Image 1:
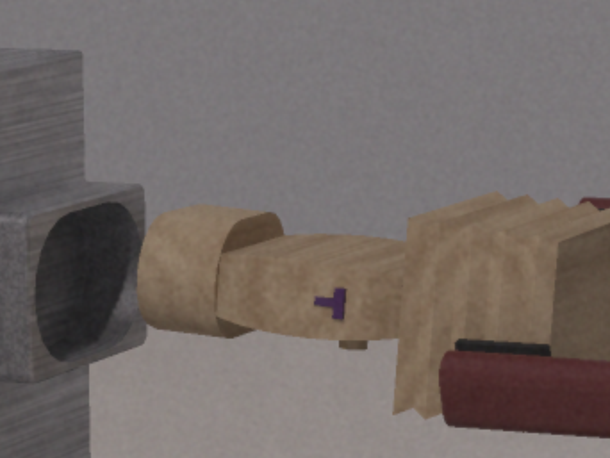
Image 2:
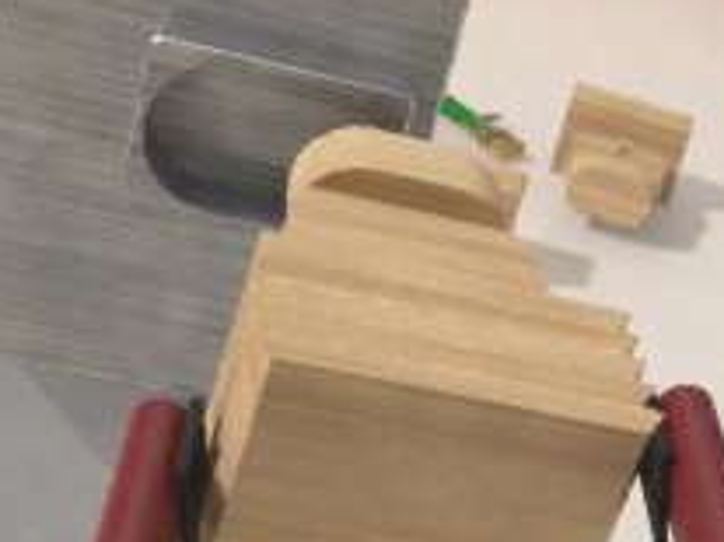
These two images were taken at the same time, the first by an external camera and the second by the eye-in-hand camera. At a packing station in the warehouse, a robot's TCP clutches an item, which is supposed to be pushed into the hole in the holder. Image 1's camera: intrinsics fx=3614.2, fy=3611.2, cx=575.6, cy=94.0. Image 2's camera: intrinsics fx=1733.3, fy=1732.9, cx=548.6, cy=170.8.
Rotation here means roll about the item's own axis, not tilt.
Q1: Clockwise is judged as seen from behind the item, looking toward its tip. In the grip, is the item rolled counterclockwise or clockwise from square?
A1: Clockwise
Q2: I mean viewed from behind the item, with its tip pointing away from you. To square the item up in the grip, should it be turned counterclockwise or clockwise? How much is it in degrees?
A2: 17.7° counterclockwise
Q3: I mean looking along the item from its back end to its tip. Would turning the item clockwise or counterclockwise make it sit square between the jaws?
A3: Counterclockwise
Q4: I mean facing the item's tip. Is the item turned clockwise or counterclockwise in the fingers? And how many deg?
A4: 17.7° counterclockwise
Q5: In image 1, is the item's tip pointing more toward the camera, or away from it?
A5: Away
